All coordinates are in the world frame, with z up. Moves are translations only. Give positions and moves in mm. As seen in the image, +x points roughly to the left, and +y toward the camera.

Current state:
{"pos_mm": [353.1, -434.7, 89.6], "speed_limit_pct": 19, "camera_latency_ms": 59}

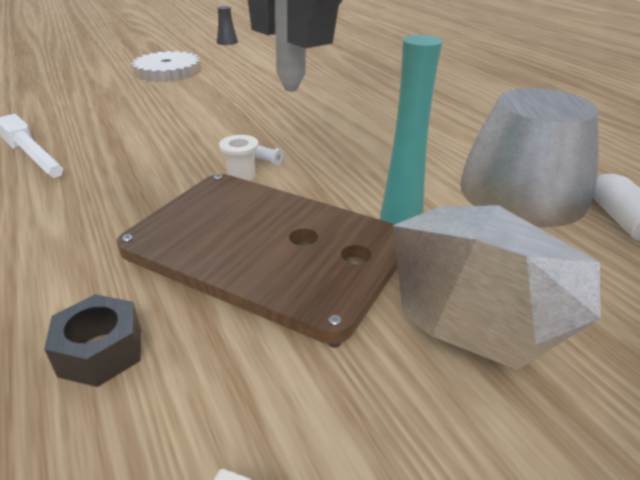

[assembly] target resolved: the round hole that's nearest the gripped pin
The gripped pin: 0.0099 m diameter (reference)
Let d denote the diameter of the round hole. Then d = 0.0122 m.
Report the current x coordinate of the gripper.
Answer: 353.1 mm
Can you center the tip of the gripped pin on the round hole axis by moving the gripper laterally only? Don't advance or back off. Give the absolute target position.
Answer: [349.5, -435.5, 89.6]
